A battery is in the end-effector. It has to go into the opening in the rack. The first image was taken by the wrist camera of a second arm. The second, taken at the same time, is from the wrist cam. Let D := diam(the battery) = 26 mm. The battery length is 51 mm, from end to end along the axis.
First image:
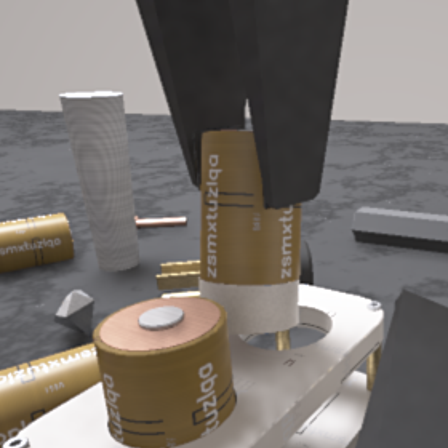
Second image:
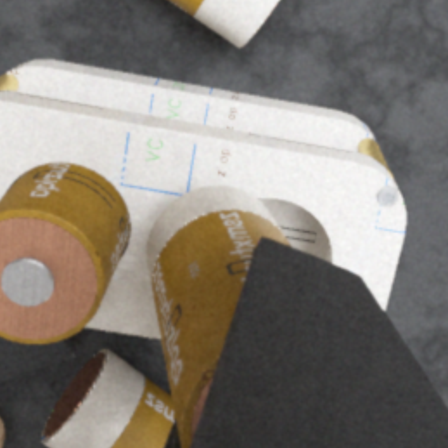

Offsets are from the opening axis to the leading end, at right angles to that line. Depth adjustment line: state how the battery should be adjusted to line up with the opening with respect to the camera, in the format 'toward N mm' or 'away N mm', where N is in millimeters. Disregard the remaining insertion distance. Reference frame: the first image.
away 6.9 mm
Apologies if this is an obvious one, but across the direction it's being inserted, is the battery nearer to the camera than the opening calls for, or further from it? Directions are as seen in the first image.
nearer
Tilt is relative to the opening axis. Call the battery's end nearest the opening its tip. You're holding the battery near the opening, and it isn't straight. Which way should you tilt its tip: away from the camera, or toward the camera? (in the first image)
away
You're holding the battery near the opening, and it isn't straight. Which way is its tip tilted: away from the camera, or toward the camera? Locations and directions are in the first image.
toward
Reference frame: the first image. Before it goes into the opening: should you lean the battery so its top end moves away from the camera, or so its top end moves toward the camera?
toward
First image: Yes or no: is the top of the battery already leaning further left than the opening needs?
no
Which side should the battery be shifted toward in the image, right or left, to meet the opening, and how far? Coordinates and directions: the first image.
Right, 10.0 mm
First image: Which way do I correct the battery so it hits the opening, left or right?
right
